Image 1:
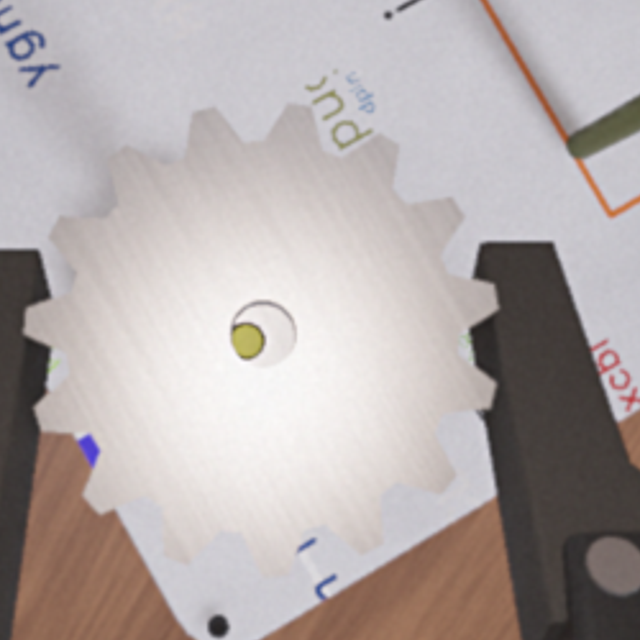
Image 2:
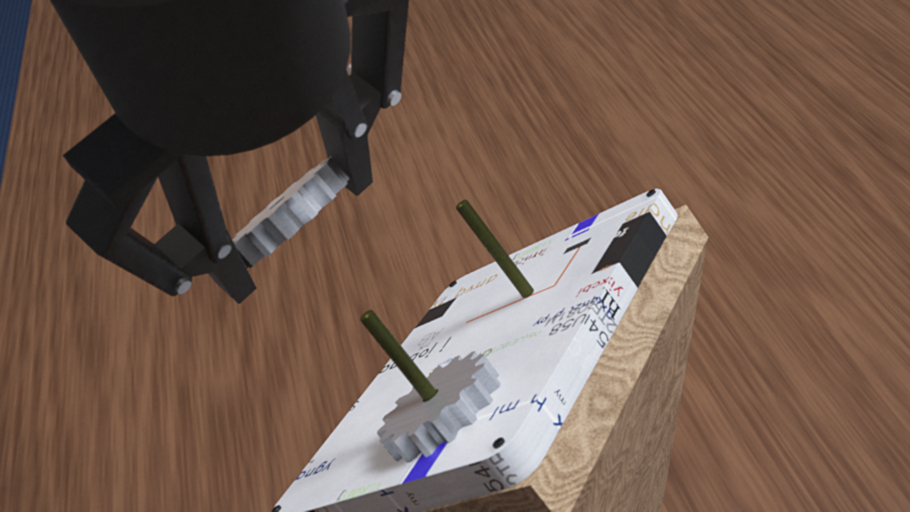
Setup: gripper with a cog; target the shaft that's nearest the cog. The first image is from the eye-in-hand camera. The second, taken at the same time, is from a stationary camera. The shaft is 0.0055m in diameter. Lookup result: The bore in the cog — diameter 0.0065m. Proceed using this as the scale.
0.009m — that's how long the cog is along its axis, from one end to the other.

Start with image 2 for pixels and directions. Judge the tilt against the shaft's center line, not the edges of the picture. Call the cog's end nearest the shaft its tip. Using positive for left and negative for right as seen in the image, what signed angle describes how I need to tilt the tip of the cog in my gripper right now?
3°
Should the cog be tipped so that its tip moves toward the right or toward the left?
Its tip should move toward the left.
